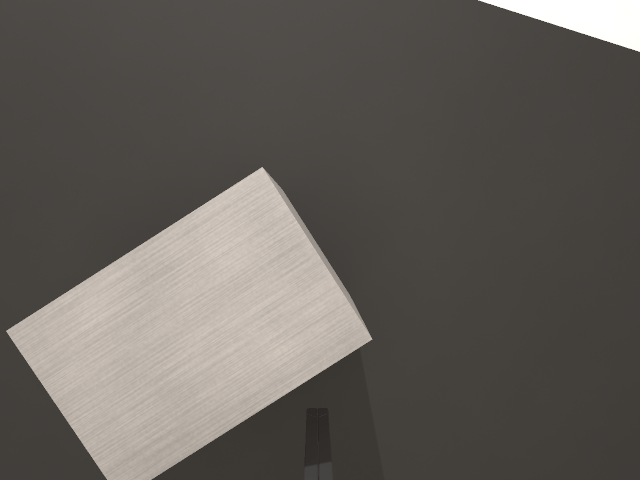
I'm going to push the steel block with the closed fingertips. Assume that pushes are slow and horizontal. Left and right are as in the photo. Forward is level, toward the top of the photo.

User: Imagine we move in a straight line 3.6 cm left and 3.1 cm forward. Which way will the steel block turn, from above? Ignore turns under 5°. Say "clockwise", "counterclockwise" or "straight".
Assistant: clockwise
